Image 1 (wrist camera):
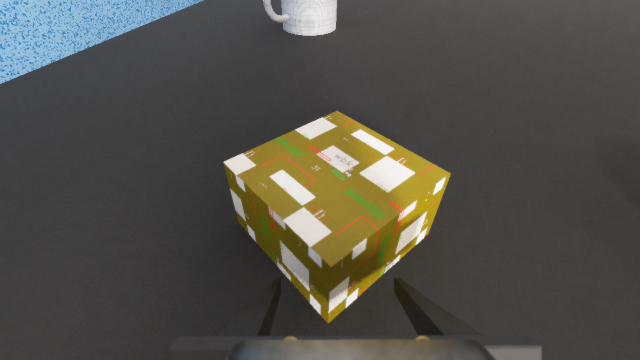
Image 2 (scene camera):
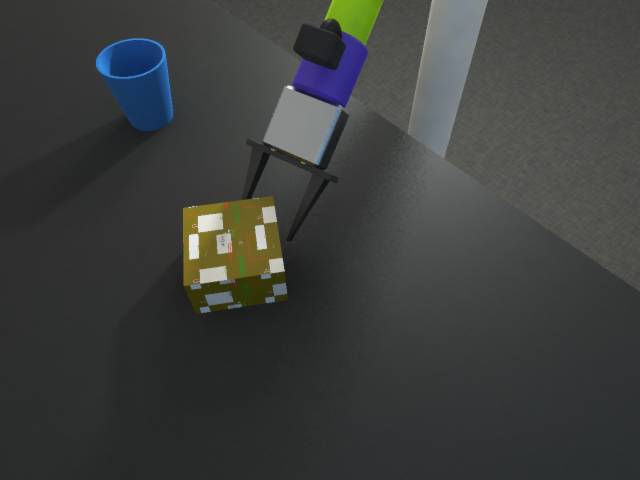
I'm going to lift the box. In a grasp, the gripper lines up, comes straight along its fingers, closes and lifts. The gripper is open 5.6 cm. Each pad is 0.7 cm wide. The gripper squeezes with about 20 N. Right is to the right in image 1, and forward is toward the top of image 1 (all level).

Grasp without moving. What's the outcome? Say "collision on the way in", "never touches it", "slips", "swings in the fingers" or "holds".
slips
